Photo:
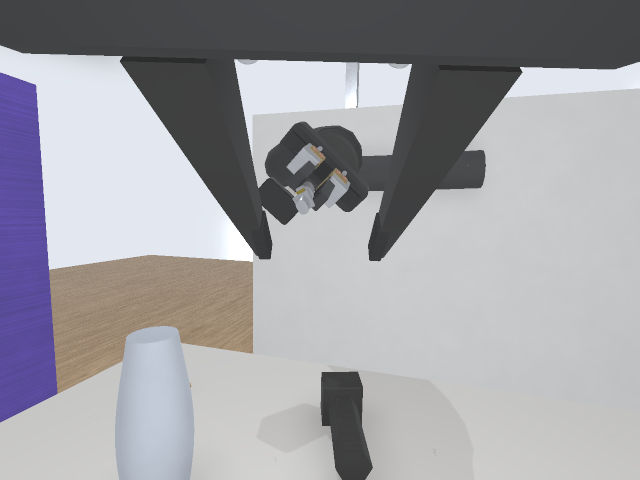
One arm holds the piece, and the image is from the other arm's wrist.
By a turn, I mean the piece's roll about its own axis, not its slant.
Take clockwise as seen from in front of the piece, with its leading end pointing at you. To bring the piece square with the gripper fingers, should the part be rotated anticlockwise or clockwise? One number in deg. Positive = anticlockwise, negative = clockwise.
18

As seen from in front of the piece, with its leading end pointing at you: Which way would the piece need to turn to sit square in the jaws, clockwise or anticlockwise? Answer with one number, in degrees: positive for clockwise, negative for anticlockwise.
-18
